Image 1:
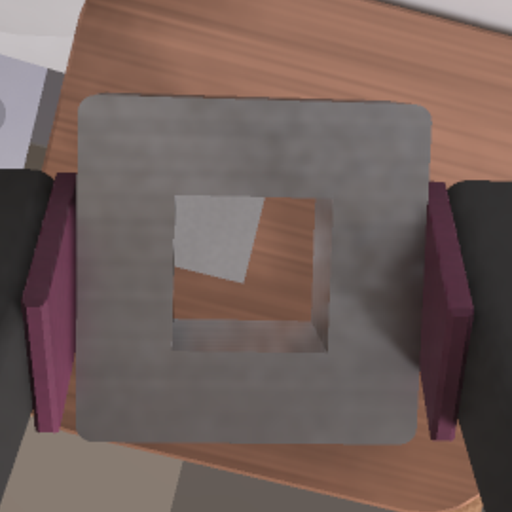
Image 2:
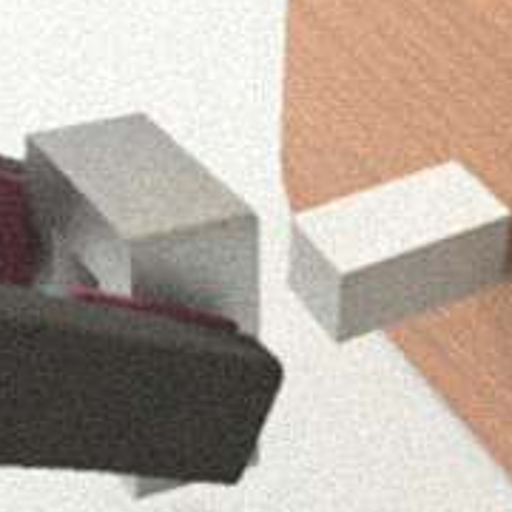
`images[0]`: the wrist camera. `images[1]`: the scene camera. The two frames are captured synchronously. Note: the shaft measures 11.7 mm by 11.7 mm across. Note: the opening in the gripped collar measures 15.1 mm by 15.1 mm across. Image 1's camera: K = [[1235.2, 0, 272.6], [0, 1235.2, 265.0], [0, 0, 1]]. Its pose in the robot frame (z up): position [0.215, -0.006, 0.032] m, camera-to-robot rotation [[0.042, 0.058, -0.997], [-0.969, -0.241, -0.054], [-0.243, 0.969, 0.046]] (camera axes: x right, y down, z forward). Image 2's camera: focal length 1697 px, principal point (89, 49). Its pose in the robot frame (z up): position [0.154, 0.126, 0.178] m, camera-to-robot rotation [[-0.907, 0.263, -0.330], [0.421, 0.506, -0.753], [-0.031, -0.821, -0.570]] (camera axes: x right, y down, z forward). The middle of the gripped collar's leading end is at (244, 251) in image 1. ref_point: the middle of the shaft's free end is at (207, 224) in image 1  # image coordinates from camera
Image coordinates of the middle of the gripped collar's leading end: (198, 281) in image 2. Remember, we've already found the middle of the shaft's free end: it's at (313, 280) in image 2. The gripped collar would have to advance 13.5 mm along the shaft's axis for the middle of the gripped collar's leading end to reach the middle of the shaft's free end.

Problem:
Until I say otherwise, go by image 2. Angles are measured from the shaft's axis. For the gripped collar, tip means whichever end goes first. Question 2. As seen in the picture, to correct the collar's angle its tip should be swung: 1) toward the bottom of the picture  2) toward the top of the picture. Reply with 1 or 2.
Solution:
2
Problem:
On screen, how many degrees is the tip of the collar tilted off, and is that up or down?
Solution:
6°, down
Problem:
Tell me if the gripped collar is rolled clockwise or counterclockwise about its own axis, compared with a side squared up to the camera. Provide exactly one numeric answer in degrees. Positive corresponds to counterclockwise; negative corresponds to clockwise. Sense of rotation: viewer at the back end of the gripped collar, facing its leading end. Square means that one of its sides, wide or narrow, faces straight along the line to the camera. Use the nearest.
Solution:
-31
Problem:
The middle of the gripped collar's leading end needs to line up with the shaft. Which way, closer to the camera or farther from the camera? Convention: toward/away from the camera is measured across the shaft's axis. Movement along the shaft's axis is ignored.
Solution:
closer
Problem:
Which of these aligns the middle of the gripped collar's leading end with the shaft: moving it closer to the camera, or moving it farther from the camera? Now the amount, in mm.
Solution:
closer, 2.0 mm
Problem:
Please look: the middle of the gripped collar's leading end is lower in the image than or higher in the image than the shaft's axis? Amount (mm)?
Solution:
higher, 4.5 mm
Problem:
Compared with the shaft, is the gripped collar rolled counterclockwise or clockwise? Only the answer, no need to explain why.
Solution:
counterclockwise
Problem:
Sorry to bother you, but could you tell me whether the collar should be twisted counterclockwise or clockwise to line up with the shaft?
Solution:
Clockwise
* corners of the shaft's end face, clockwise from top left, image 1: (171, 164), (267, 188), (243, 283), (148, 259)
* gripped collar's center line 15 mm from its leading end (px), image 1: (251, 273)
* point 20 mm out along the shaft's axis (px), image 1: (205, 228)
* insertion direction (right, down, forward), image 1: [-0.04, -0.06, 1.00]
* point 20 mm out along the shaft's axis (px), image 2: (167, 332)
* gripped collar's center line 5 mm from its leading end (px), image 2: (160, 290)
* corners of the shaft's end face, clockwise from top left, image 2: (290, 216), (341, 273), (336, 345), (287, 286)
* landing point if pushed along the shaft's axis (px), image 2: (294, 248)
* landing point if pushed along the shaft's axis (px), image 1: (242, 246)
